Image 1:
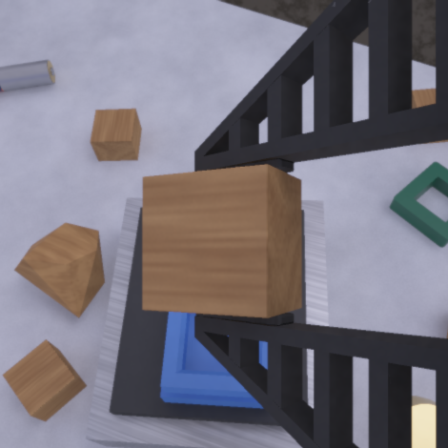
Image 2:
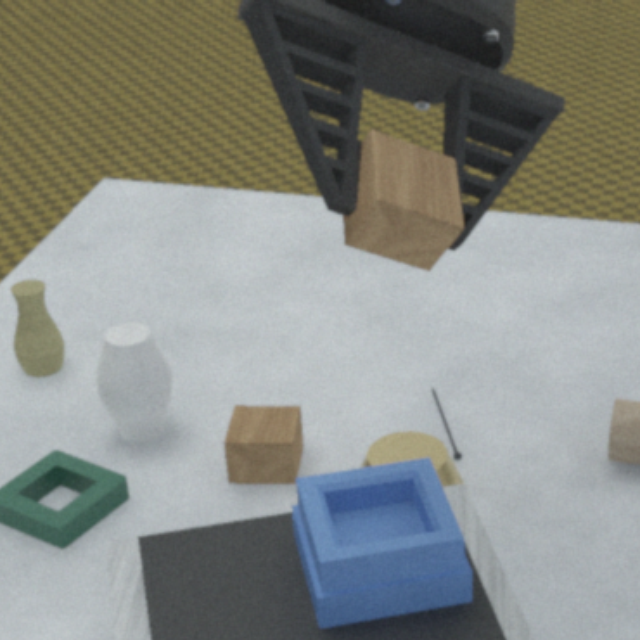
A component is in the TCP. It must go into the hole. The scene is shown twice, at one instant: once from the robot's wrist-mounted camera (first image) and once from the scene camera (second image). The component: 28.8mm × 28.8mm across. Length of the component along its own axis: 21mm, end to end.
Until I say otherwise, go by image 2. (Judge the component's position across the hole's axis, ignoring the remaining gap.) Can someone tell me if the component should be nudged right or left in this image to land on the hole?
It should be nudged left.
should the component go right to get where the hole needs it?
no
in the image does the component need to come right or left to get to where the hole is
left
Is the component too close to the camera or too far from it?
Too far
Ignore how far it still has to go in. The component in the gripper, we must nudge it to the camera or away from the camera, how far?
To the camera, 12.6 mm.
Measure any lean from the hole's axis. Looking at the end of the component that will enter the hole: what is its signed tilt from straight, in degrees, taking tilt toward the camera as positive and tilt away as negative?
-20°
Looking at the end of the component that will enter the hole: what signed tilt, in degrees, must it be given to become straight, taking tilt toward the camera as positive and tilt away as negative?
20°
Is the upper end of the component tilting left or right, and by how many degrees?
Right, 29 degrees
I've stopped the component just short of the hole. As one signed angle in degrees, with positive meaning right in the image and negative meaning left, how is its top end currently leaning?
29°
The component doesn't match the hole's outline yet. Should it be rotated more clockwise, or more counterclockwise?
It should be rotated more counterclockwise.
